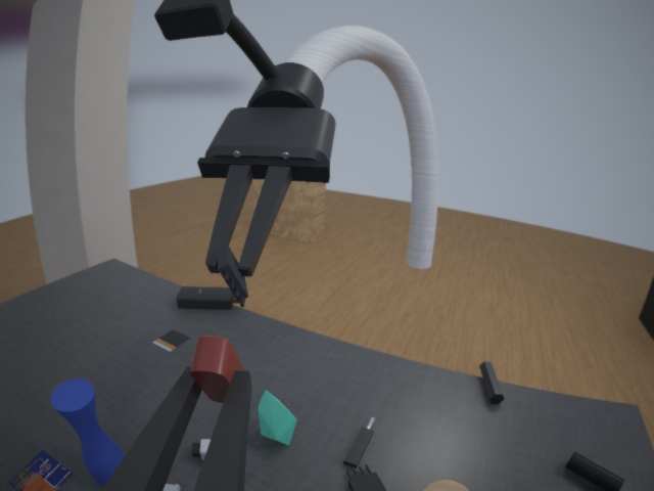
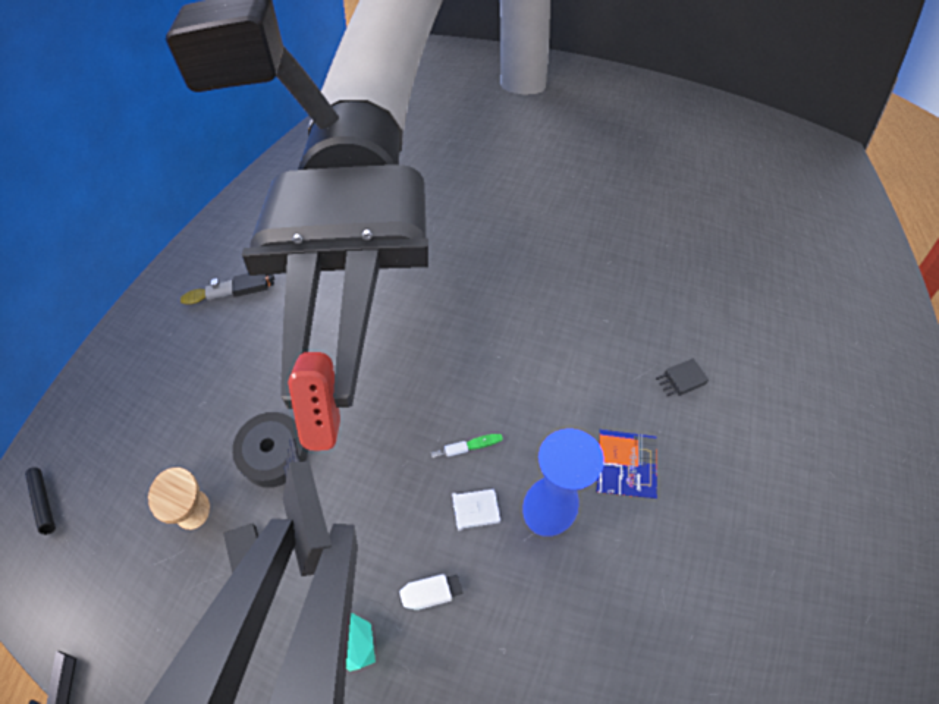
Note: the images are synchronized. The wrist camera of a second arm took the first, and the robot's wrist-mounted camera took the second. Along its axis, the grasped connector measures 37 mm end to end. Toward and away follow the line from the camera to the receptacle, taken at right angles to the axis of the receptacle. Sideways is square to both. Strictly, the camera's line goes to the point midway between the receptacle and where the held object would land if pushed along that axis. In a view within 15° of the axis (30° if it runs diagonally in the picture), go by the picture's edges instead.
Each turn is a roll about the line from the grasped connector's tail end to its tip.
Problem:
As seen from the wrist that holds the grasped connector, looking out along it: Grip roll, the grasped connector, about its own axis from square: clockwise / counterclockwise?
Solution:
clockwise
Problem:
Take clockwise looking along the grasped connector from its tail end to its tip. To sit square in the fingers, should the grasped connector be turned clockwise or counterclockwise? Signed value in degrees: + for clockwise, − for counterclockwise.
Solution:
-24
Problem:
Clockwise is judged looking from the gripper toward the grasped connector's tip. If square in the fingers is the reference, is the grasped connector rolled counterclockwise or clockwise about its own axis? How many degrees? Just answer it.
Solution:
24° clockwise
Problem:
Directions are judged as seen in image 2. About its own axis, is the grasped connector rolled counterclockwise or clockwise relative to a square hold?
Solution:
clockwise
